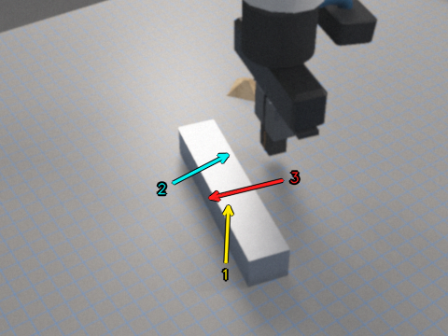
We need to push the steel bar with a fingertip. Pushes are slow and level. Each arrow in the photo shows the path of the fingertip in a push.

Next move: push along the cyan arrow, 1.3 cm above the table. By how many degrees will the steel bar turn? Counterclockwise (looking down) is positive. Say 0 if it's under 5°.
-26
